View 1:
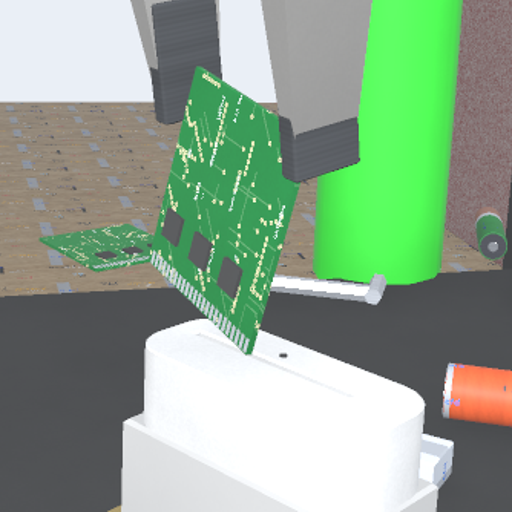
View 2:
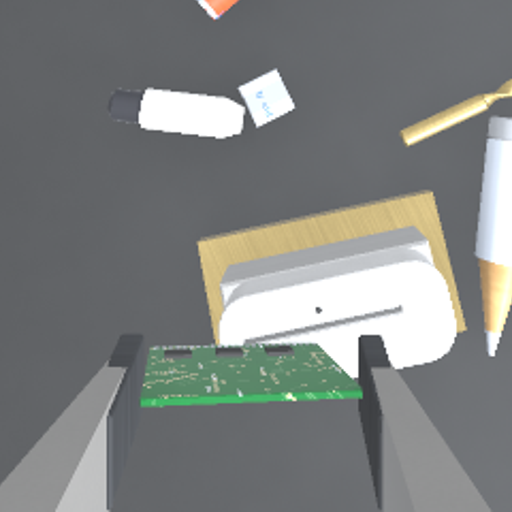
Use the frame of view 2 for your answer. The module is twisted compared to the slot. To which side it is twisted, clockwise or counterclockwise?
Clockwise
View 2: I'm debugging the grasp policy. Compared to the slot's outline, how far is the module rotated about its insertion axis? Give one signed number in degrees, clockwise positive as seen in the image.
12.3°
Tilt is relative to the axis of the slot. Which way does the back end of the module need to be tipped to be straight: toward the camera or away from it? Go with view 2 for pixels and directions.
The back end needs to be tipped away from the camera.
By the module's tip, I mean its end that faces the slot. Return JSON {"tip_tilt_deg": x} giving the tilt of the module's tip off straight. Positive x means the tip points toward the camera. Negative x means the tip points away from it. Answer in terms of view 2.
{"tip_tilt_deg": -8.4}
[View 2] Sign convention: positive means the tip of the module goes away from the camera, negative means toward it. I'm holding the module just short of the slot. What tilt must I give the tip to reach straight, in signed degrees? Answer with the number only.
-8.4
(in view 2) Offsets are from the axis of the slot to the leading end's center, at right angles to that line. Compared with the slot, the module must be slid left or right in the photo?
Right
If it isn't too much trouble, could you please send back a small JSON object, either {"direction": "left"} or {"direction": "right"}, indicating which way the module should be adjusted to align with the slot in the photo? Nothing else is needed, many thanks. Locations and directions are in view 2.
{"direction": "right"}
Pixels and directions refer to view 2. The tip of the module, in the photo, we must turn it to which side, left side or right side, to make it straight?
right
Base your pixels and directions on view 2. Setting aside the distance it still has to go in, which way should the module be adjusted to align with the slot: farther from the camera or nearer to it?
Nearer
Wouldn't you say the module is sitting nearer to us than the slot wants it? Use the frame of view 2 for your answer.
No
